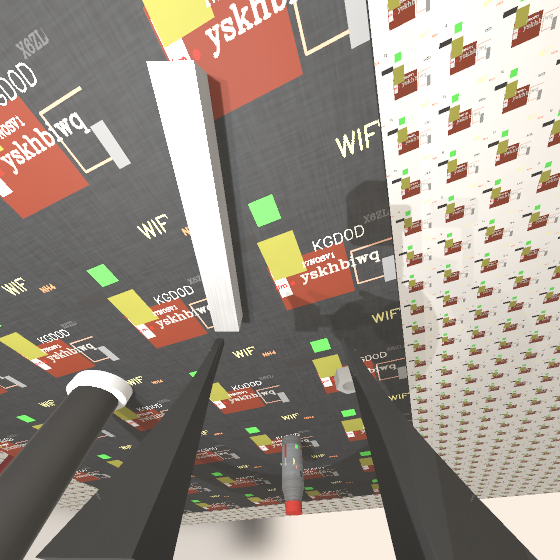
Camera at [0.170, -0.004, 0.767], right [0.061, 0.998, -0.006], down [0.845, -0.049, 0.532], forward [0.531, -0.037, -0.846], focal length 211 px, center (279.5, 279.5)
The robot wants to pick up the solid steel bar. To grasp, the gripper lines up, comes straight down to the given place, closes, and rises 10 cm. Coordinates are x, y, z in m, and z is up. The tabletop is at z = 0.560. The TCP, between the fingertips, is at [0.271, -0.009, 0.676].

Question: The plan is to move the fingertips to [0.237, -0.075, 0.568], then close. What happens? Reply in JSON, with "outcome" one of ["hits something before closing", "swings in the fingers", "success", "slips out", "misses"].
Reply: {"outcome": "success"}

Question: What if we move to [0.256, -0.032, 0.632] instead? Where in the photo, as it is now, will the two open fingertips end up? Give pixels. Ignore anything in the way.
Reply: [203, 284] and [298, 283]

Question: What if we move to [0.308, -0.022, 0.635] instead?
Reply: [228, 334] and [311, 333]

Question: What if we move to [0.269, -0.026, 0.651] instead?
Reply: [207, 313] and [309, 313]

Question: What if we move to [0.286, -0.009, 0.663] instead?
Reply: [232, 341] and [335, 341]
